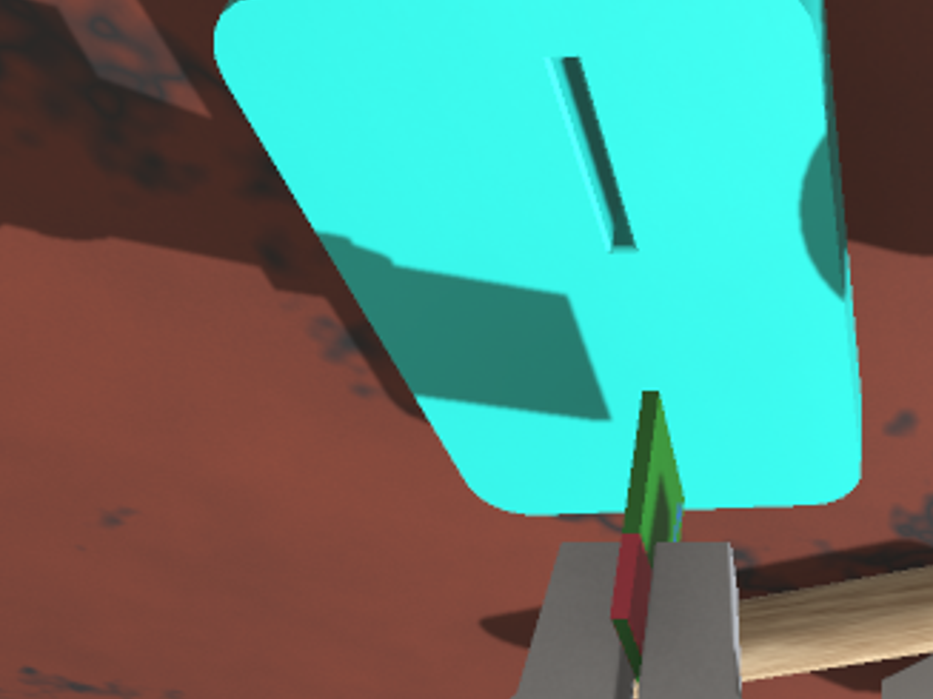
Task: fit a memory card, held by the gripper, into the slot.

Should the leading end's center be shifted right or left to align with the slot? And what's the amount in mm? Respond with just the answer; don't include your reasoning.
13.5 mm left

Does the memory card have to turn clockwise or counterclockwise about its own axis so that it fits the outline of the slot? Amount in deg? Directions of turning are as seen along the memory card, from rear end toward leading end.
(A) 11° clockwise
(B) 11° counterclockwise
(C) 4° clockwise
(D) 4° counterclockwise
D

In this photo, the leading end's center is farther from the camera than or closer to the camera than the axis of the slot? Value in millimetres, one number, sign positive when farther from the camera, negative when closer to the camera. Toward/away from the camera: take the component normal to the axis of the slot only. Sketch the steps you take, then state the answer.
Leading end at (665, 447), slot at (594, 163)
Gap along the axis ≈ 12.1 mm
Pushed straight in, it lands at (673, 379)
Its miss has a component of 193.6 px farther from the camera
Scale that way ≈ 5.9 px/mm
Offset = 193.6 / 5.9 = 32.8 mm
Final answer: 32.8

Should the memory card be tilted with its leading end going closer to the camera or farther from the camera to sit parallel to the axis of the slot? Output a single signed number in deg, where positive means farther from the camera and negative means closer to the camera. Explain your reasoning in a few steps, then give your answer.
Leading end at (665, 447)
30 mm back along its center line: (639, 649)
If it were straight, that would be at (641, 642)
The difference has a component of 6.9 px farther from the camera
At about 3.98 px/mm, that's 6.9 / 3.98 = 1.7 mm
Its rear end leans asin(1.7 / 30) = 3° that way, so its leading end points closer to the camera
Final answer: 3

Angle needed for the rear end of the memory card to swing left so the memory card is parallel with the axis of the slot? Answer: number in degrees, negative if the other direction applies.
0

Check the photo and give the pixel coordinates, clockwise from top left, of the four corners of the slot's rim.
(549, 61), (575, 59), (632, 248), (610, 250)

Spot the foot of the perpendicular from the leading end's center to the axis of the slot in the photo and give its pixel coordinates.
(580, 236)
